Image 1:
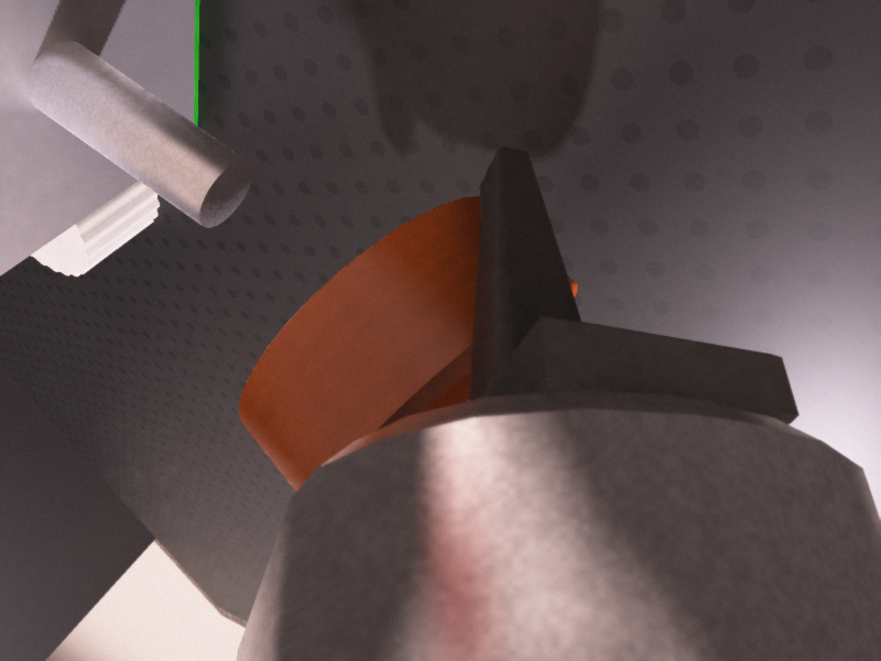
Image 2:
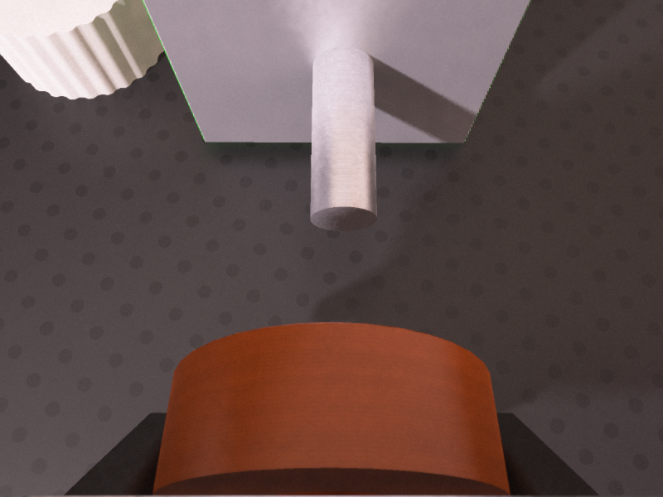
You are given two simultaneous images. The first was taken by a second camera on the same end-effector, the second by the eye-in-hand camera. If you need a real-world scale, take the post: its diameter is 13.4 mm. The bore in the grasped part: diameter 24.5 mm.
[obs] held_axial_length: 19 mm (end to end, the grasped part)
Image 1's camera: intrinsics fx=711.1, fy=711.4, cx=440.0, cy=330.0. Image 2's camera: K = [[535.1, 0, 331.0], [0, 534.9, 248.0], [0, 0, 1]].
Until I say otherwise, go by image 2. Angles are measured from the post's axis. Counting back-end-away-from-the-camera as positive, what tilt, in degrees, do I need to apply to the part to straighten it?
15 degrees
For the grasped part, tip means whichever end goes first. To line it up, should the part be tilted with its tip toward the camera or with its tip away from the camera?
Tilt it 15° with its tip toward the camera.
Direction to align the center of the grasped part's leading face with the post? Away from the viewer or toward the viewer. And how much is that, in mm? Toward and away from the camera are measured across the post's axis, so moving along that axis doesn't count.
1.4 mm away
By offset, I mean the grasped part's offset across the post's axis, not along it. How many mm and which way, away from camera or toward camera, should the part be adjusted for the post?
1.4 mm away from the camera.
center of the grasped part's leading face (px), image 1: (377, 318)
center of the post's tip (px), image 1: (227, 194)
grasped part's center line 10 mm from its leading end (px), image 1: (416, 362)
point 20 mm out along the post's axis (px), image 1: (322, 261)
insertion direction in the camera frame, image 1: [-0.82, -0.57, 0.07]
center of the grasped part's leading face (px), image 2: (331, 389)
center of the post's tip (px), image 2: (343, 219)
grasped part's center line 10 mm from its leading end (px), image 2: (331, 448)
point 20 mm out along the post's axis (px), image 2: (344, 318)
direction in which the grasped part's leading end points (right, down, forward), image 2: [0.00, -0.83, 0.56]
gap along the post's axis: 33.0 mm
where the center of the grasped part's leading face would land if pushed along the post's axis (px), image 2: (332, 216)
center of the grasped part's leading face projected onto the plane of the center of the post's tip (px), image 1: (220, 208)
